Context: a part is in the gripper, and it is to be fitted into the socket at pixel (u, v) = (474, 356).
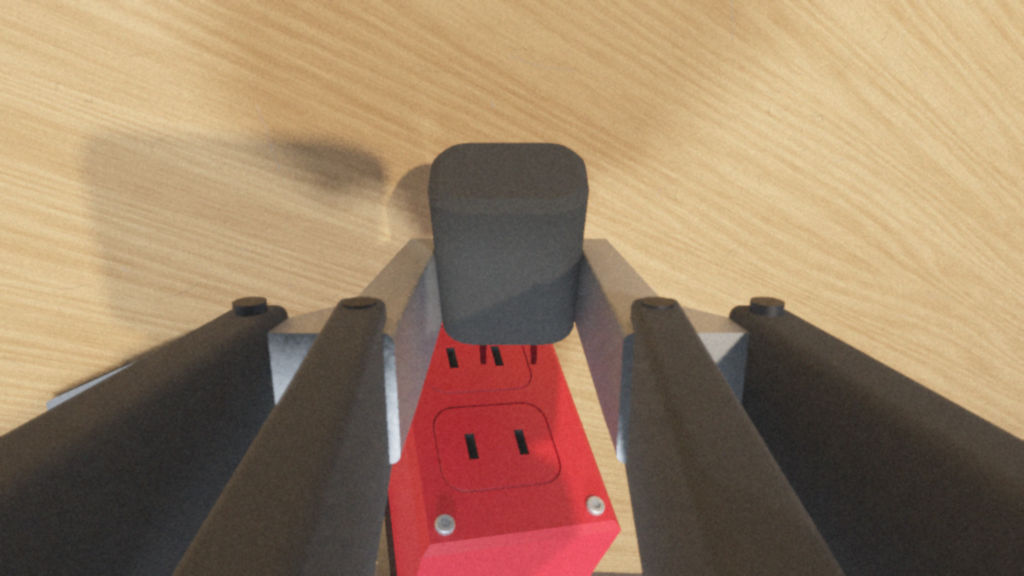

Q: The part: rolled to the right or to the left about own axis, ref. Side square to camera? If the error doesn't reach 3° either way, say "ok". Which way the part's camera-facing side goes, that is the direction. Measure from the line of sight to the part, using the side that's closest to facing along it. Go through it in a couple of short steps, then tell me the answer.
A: Across its tip, its midline runs from [480, 355] to [536, 355]
Square to the camera, that would run from [480, 355] to [536, 355]
So it's rolled about 0°
Answer: ok
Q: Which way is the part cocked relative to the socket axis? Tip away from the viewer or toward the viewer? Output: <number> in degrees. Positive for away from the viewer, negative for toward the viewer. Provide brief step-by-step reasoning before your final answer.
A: If it were straight, the part would be seen about 43° from end-on
It's seen about 38° from end-on
Its back end leans 43 - 38 = 5° toward the viewer, so its tip points away from the viewer
Answer: 5
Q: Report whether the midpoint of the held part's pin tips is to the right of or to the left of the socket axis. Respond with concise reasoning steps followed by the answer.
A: Tip at [508, 355], socket at [474, 356]
Gap along the axis ≈ 10.6 mm
Pushed straight in, it lands at [500, 381]
Its miss has a component of 31.2 px to the right
Scale that way ≈ 3.69 px/mm
Offset = 31.2 / 3.69 = 8.5 mm
Answer: Right
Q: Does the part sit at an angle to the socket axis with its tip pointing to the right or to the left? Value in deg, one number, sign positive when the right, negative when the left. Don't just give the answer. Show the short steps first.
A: Tip at [508, 355]
50 mm back along its center line: [508, 201]
If it were straight, that would be at [558, 195]
The difference has a component of 46.9 px to the left
At about 4.94 px/mm, that's 46.9 / 4.94 = 9.5 mm
Its back end leans asin(9.5 / 50) = 11° that way, so its tip points to the right
Answer: 11
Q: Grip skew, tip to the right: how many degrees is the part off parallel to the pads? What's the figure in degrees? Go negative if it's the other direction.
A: 0
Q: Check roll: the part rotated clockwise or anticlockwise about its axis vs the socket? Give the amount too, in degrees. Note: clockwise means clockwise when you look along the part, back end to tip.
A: 13° clockwise
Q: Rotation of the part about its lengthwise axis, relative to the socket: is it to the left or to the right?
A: Left
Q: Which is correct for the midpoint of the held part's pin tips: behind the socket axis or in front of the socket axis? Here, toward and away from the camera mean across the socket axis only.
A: In front
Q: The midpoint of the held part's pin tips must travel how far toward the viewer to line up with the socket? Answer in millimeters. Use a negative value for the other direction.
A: -6.0
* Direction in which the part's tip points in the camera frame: [0.00, 0.69, 0.72]
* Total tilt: 12°
